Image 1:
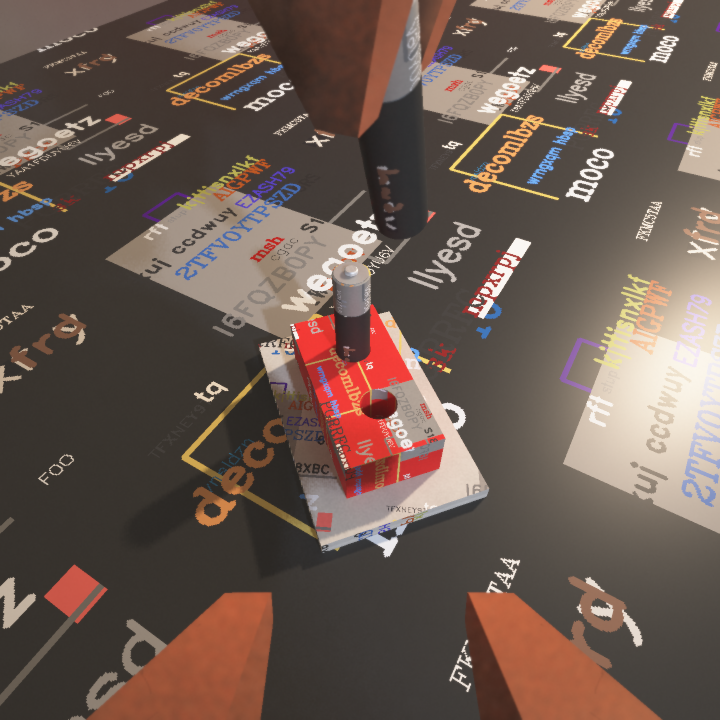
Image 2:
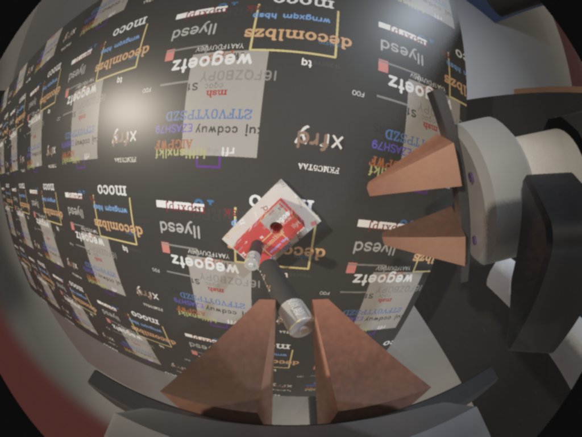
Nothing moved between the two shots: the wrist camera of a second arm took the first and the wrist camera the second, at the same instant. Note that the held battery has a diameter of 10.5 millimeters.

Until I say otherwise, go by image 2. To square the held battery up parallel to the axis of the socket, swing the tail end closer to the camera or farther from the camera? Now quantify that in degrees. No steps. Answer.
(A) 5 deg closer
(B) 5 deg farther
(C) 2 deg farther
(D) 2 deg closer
B

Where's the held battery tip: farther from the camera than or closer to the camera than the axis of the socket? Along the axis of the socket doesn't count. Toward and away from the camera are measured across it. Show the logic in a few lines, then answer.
Image 2: tip at (268, 267), socket at (276, 228)
Image 1: tip at (401, 218), socket at (378, 403)
Let g be the gap along the axis, d the offset away from image 2's camera, and s the offset to the right in image 2
s ≈ -0.8 mm
In image 2 it looks 20.5 mm out along the axis: 0.38 g + 0.92 d + 0.01 s = 20.5
In image 1 it looks 36.3 mm out along the axis: 0.6 g + 0.43 d - 0.67 s = 36.3
Solving: g = 62.0 mm, d = -3.3 mm
Answer: closer
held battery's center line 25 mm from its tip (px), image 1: (389, 117)
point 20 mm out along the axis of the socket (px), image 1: (380, 356)
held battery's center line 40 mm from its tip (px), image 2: (298, 321)
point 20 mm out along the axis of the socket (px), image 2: (274, 238)
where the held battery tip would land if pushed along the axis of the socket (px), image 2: (275, 223)
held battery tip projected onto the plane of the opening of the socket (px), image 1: (390, 407)
